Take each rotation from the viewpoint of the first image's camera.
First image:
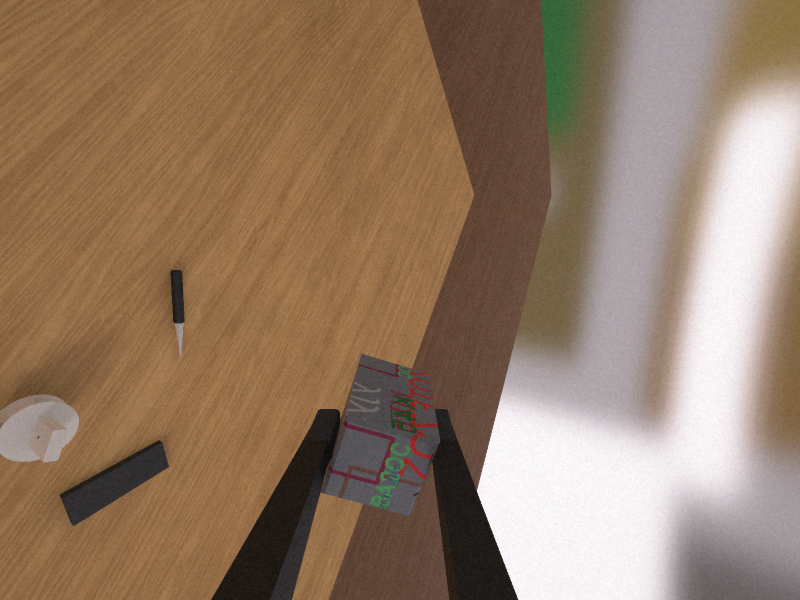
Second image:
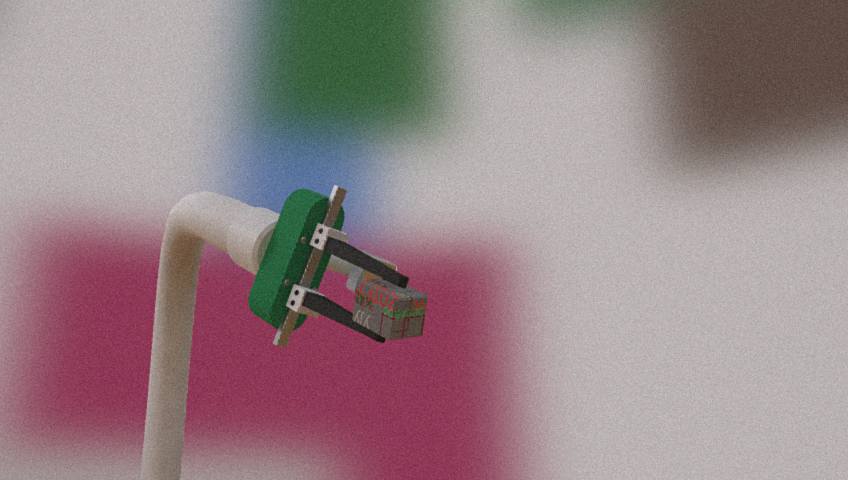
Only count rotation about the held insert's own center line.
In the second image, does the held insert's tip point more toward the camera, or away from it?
Toward
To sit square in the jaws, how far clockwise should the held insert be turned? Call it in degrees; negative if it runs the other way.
-18
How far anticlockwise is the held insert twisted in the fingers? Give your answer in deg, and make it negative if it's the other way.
-18
